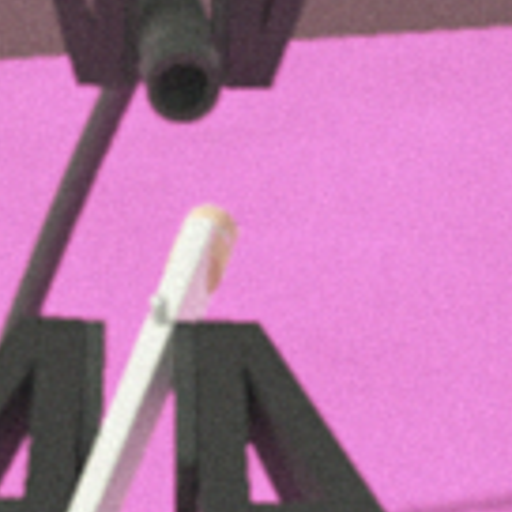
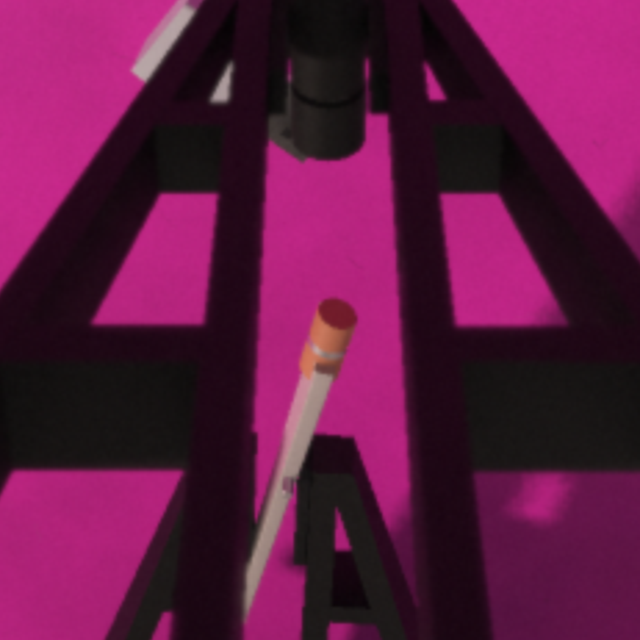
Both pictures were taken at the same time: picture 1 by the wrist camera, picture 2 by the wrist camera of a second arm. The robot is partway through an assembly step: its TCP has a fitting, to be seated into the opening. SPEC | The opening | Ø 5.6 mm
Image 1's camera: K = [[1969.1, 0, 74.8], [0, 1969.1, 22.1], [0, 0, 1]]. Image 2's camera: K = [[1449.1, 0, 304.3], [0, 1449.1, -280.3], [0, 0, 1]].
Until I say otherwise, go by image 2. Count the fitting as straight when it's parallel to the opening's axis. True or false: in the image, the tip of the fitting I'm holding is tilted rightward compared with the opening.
True
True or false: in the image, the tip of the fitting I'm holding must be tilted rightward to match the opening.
False
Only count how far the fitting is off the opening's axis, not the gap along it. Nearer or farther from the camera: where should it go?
nearer
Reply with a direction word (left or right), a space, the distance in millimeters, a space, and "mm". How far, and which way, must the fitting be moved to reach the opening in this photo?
left 1 mm
